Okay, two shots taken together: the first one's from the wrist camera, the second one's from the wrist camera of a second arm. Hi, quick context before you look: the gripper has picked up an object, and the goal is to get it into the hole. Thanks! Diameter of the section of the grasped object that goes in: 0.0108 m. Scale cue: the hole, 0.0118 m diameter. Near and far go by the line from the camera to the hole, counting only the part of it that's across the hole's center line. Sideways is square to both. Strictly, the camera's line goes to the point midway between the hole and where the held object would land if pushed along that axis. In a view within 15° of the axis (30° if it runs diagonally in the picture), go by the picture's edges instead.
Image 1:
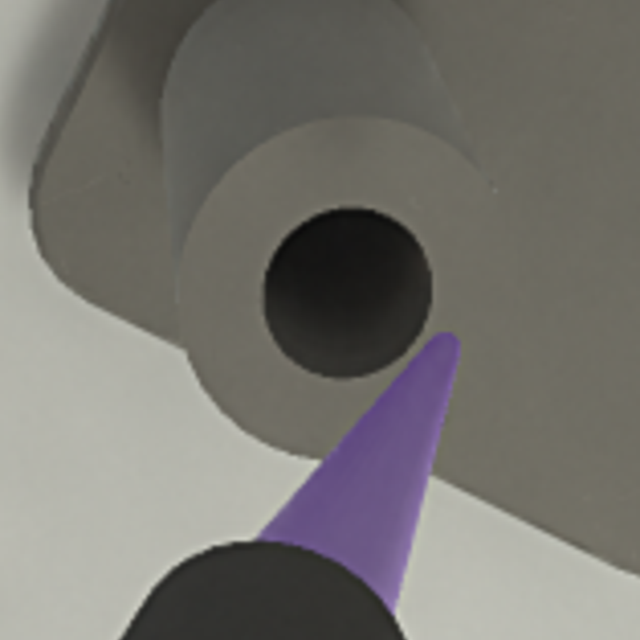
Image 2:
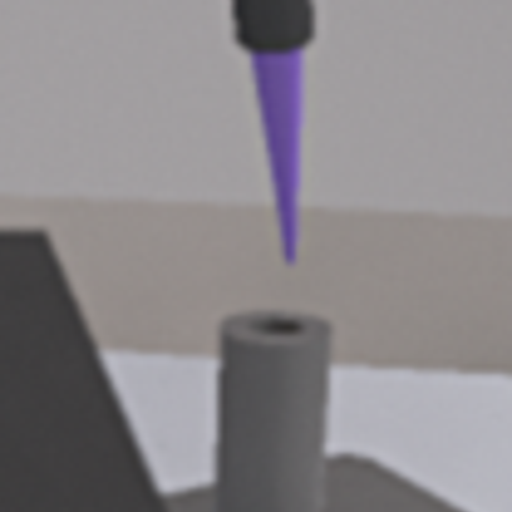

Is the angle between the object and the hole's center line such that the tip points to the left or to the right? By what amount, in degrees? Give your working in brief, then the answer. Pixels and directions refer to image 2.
Tip at (290,261)
50 mm back along its center line: (274,31)
If it were straight, that would be at (295,17)
The difference has a component of 20.2 px to the left
At about 5.14 px/mm, that's 20.2 / 5.14 = 3.9 mm
Its tail end leans asin(3.9 / 50) = 4° that way, so its tip points to the right
=> 4 degrees right
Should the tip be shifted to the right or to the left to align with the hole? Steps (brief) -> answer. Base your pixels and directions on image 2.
Tip at (290,261), hole at (276,326)
Gap along the axis ≈ 12.7 mm
Pushed straight in, it lands at (288,320)
Its miss has a component of 11.7 px to the right
Scale that way ≈ 4.79 px/mm
Offset = 11.7 / 4.79 = 2.4 mm
=> left
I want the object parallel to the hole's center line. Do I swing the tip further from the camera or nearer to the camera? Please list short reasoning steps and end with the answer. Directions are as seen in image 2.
If it were straight, the object would be seen about 76° from end-on
It's seen about 60° from end-on
Its tail end leans 76 - 60 = 16° nearer to the camera, so its tip points further from the camera
=> nearer
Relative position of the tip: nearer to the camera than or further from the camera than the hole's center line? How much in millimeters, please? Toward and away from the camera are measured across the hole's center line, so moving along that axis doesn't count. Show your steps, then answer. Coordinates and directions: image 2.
Image 2: tip at (290,261), hole at (276,326)
Image 1: tip at (444,347), hole at (347,294)
Let g be the gap along the axis, d the offset away from image 2's camera, and s the offset to the right in image 2
s ≈ 2.5 mm
In image 2 it looks 13.5 mm out along the axis: 0.96 g + 0.29 d = 13.5
In image 1 it looks 5.2 mm across the axis (right is positive): 0.98 d + 0.19 s = 5.2
Solving: g = 12.6 mm, d = 4.8 mm
=> 4.8 mm further
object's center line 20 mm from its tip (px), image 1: (382,466)
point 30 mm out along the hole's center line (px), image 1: (385,437)
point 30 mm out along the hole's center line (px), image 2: (280,182)
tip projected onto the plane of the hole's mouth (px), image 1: (425,292)
